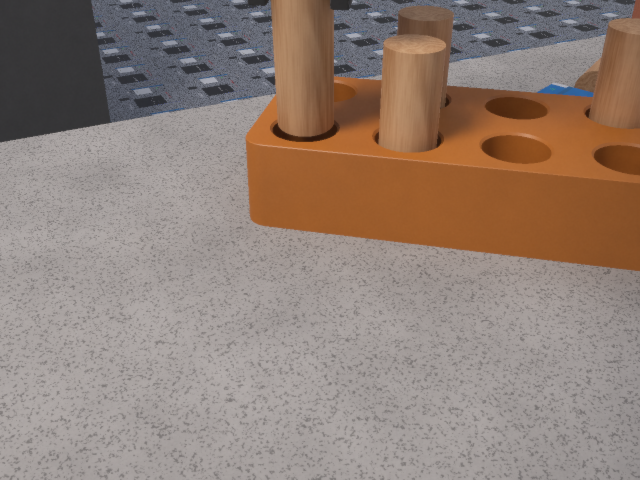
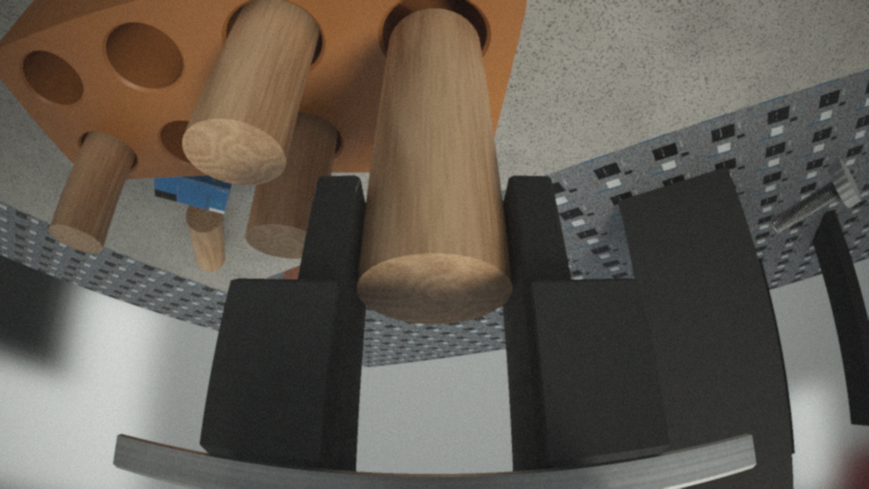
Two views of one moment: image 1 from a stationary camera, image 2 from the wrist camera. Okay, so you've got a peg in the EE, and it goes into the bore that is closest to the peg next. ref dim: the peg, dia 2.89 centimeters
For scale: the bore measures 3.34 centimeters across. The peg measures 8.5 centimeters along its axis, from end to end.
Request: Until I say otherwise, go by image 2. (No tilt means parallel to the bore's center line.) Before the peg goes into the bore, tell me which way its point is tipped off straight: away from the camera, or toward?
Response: Away
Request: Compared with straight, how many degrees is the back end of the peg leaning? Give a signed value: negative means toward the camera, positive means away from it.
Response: -8°
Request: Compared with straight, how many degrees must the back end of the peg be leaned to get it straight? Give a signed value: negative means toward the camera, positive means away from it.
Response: +8°
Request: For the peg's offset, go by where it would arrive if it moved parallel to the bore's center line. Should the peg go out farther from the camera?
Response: No
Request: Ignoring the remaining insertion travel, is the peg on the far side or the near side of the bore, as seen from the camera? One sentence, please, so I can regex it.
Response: It is on the far side.
